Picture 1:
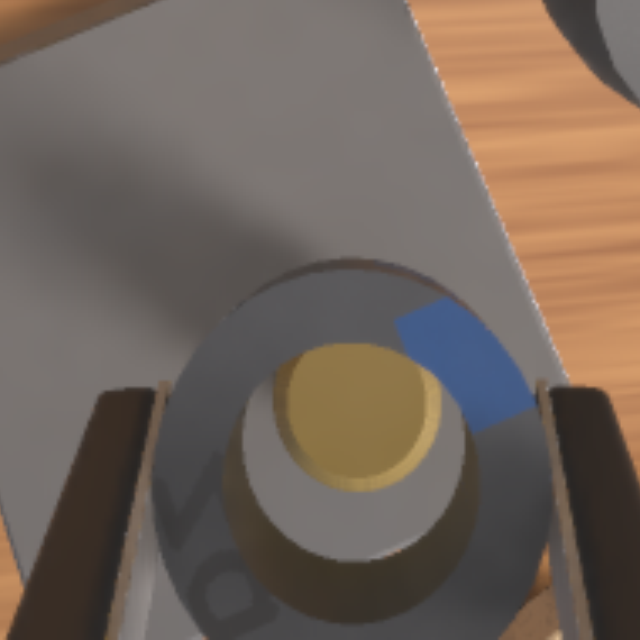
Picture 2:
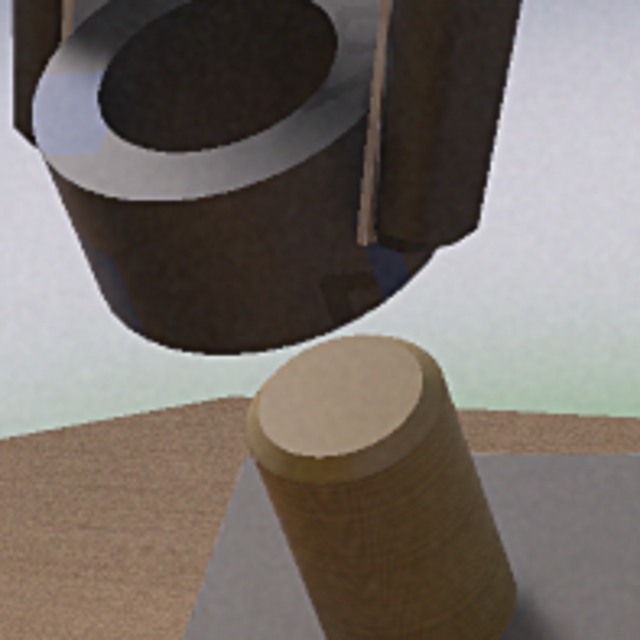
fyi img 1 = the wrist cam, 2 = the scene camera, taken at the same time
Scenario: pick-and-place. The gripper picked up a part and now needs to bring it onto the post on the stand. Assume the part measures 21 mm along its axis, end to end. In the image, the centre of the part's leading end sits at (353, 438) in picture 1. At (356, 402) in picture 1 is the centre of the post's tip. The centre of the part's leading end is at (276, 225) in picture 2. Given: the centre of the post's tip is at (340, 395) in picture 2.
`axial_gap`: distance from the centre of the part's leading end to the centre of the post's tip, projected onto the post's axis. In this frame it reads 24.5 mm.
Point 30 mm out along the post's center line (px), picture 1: (351, 447)
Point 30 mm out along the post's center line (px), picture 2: (261, 185)
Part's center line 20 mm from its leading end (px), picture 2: (219, 75)
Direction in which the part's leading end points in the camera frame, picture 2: [0.30, 0.71, 0.64]
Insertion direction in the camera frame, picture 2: [0.29, 0.71, 0.64]
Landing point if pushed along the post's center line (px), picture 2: (340, 394)
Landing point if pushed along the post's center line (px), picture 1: (357, 403)

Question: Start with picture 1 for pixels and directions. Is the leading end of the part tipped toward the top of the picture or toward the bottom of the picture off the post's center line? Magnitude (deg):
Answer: 0°

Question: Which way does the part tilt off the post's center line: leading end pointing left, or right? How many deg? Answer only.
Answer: Left, 1°
